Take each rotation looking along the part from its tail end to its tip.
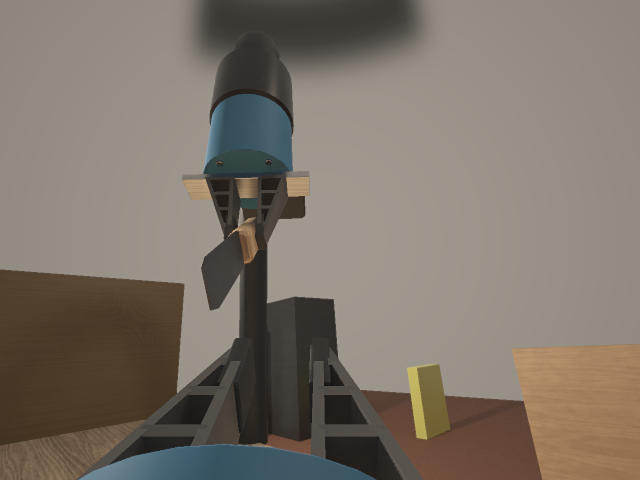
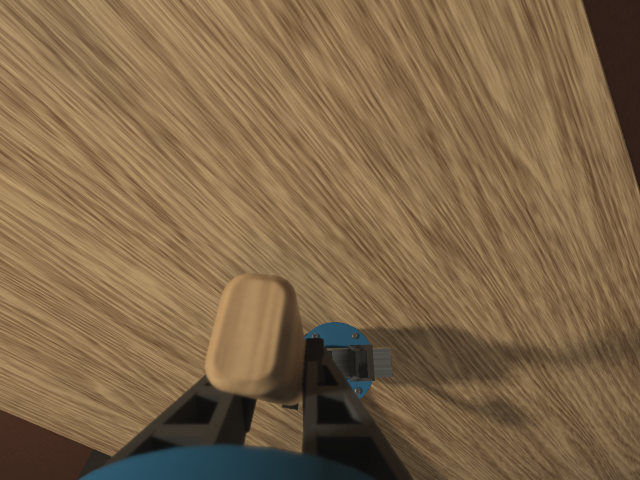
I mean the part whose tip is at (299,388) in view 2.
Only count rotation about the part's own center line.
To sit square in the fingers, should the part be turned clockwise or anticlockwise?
Anticlockwise

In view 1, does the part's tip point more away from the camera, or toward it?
Toward
